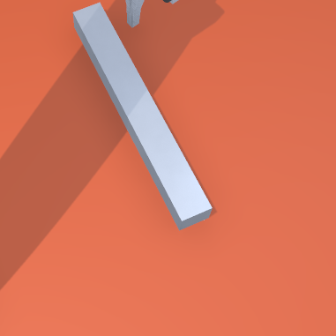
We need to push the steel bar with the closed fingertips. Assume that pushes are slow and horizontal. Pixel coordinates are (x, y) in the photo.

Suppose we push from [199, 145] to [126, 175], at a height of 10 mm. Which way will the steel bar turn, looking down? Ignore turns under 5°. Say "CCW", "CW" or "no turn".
CW
